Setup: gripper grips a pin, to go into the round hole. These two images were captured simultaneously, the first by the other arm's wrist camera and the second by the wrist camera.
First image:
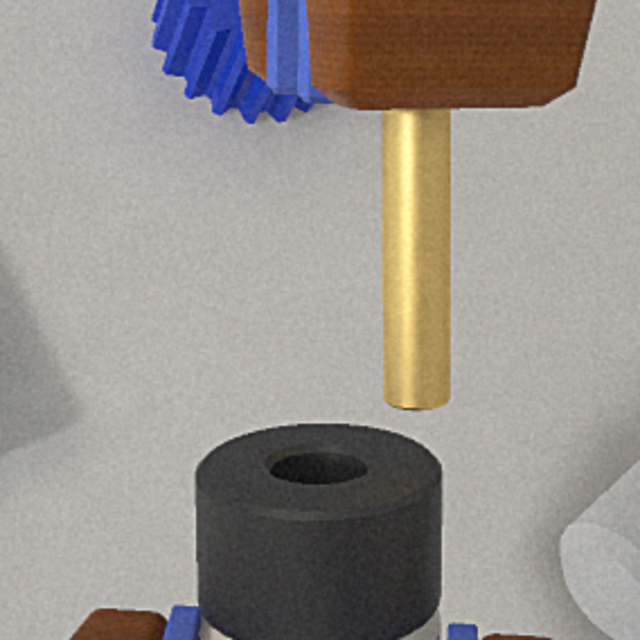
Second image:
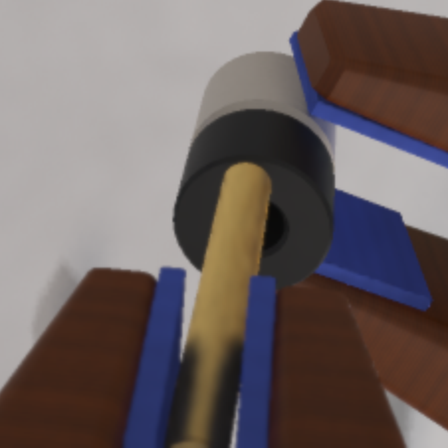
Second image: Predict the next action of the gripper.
Move the pin 1 mm to the right and 7 mm further from the camera. Then guide it straight in.
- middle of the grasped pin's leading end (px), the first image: (416, 401)
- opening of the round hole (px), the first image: (319, 462)
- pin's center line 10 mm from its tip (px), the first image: (416, 258)
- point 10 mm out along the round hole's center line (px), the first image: (318, 315)
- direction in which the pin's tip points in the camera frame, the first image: [0.00, 0.99, 0.12]
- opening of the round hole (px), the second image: (252, 227)
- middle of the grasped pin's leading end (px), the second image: (247, 182)
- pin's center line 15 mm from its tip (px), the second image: (226, 290)
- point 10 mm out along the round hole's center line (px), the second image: (242, 296)
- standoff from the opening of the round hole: 3 mm
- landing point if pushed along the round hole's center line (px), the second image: (250, 163)
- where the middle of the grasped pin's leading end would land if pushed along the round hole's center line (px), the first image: (416, 444)
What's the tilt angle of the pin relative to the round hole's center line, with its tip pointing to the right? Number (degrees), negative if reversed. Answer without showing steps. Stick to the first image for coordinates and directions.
0
